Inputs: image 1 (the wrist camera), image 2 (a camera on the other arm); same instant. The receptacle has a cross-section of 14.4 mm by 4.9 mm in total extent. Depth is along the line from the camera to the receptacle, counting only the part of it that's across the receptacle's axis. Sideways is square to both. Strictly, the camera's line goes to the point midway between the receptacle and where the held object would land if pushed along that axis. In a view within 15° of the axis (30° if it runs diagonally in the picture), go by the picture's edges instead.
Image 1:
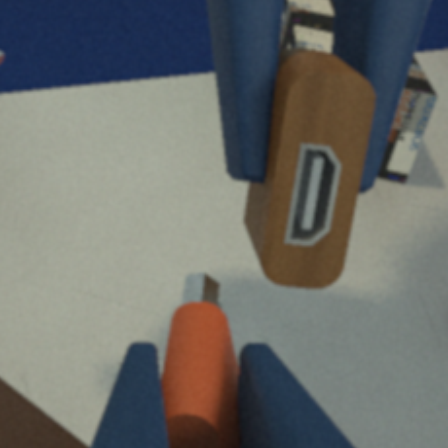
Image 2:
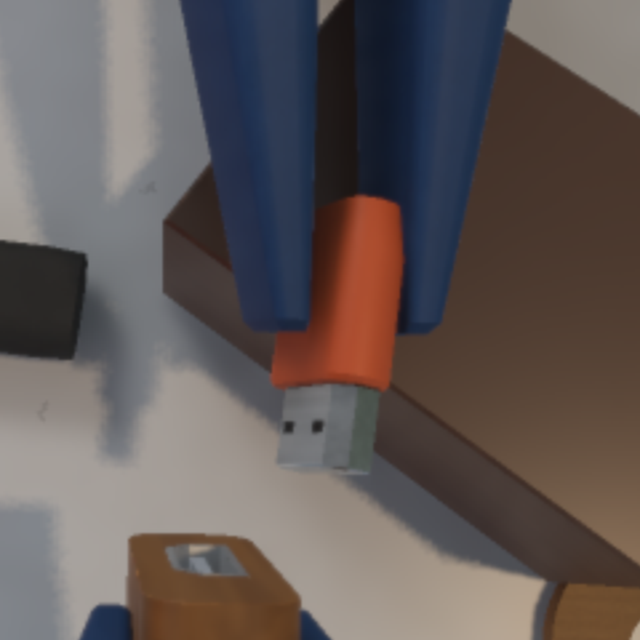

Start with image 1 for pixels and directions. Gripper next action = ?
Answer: Tilt the held HDMI plug's rear end 12° right and 3° toward the camera, pivoting on its tip. Twist it 19° clockwise, as seen from its rear end. Move the held HDMI plug 20 mm right and 8 mm toward the camera. Then guide it straight in.
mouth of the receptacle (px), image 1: [313, 196]
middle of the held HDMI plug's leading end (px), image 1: [211, 312]
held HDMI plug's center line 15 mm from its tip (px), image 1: [204, 381]
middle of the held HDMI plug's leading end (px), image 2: [315, 470]
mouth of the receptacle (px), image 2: [202, 559]
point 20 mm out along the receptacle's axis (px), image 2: [205, 343]
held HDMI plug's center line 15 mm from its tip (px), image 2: [333, 335]
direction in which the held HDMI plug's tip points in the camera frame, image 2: [-0.18, 0.96, -0.24]
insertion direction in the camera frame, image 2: [-0.02, 1.00, -0.09]
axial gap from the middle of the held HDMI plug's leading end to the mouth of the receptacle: 7 mm
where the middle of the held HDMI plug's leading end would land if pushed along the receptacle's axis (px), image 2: [315, 533]
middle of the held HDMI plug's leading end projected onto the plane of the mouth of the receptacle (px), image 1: [205, 291]

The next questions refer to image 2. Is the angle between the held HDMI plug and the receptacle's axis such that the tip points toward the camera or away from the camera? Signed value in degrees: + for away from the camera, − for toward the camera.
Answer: -10

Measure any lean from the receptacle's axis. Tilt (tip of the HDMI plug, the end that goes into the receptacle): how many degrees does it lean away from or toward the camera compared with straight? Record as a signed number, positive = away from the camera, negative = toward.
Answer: -10°
